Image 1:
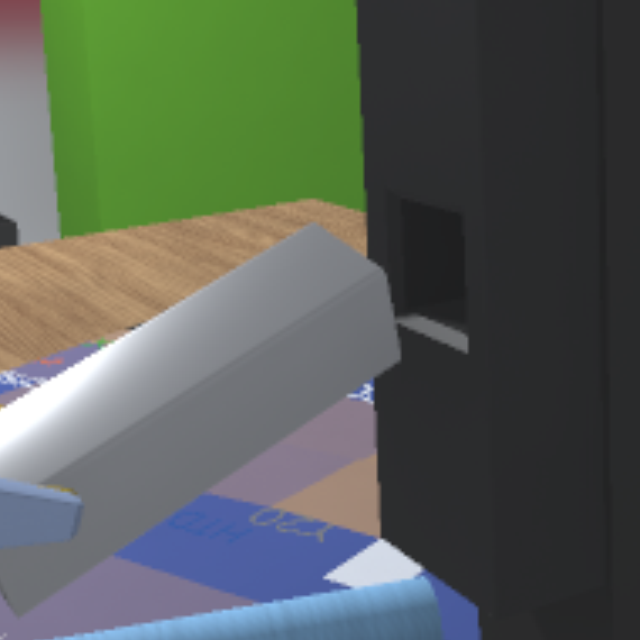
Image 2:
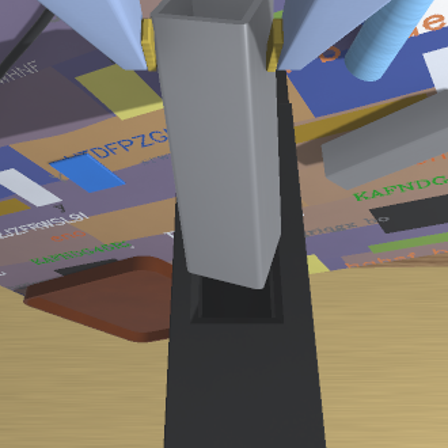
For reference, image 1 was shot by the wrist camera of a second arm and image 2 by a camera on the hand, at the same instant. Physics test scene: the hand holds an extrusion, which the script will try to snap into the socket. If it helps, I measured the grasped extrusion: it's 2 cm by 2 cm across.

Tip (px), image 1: (356, 290)
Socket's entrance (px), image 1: (424, 266)
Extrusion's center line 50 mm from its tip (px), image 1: (99, 454)
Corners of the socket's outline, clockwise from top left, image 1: (391, 199), (456, 217), (460, 338), (396, 311)
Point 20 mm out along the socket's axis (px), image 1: (321, 285)
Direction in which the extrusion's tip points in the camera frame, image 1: [0.79, -0.46, 0.40]
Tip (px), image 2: (235, 249)
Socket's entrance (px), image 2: (235, 275)
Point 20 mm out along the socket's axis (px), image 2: (235, 247)
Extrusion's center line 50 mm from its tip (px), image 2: (221, 89)
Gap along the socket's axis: 13.5 mm
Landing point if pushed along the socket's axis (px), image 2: (235, 268)
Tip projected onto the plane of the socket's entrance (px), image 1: (425, 277)
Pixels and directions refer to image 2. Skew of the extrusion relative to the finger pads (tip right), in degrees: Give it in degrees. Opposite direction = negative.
5
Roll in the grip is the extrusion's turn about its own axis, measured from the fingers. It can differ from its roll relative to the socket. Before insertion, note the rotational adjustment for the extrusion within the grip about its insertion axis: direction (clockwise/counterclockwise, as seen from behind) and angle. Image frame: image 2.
Counterclockwise, 20°
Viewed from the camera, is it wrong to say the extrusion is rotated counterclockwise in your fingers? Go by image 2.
Yes
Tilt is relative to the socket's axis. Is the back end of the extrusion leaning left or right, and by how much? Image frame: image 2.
Left, 3°
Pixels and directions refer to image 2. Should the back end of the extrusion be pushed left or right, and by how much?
Right, 3°
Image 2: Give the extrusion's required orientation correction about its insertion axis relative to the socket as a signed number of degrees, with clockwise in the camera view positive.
-18°
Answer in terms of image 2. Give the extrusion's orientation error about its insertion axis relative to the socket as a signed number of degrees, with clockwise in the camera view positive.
18°
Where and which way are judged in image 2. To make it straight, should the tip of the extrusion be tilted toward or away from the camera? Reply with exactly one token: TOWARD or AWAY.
AWAY
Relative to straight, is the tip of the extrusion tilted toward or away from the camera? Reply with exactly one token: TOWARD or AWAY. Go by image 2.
TOWARD
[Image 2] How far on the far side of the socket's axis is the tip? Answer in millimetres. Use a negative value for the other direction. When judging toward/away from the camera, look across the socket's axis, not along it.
1.9
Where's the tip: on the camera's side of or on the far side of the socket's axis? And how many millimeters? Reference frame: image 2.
Far side, 1.9 mm
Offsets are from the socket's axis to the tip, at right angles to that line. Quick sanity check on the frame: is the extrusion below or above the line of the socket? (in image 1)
Below
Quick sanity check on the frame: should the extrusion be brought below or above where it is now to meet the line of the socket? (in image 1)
Above
